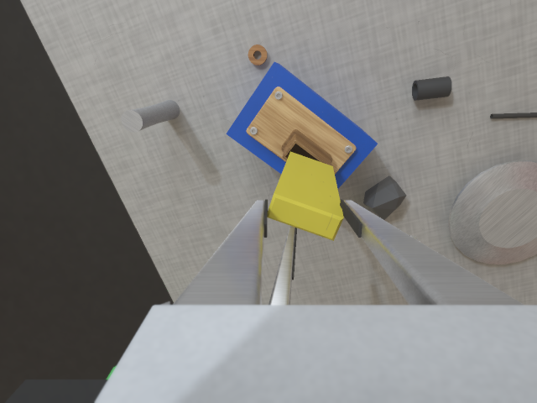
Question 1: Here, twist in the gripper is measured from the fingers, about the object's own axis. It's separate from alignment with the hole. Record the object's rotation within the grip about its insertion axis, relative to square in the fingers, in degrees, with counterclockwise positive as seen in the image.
-18°
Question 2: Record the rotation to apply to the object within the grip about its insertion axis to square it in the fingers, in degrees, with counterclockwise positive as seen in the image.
+18°
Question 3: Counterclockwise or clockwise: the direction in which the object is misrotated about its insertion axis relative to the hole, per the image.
counterclockwise
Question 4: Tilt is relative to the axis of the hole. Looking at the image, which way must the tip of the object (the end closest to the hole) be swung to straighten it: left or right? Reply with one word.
left
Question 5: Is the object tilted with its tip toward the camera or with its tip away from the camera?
It's tilted 3° with its tip away from the camera.
